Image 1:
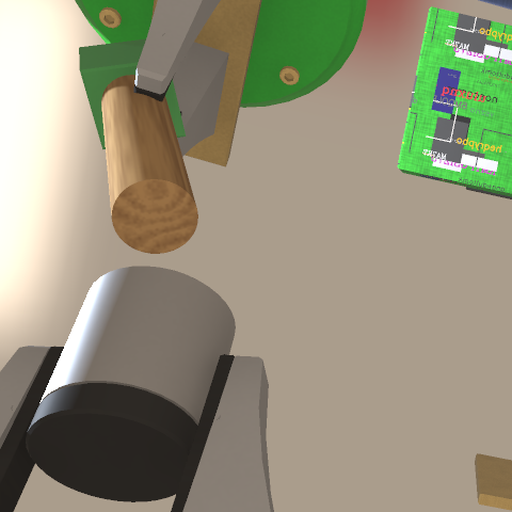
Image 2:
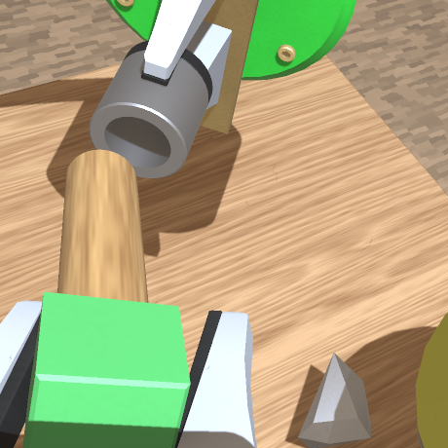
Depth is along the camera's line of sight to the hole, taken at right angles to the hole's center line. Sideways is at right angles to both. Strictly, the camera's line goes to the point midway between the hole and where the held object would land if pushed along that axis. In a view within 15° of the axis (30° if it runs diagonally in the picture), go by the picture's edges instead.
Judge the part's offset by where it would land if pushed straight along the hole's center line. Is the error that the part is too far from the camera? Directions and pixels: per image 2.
No
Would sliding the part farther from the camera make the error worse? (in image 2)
No
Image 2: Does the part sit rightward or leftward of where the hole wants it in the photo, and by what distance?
Leftward, 2.9 mm
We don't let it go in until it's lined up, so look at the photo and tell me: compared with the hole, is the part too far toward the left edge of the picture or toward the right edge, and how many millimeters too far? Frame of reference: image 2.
Toward the left edge, 2.9 mm
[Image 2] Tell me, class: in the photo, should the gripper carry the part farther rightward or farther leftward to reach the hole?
It should carry it farther rightward.
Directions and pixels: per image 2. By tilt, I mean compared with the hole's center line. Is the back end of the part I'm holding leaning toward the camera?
Yes.
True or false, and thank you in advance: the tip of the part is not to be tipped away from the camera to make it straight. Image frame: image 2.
True
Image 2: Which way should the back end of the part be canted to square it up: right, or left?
It should be canted left.
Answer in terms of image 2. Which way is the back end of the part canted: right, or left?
It's canted right.
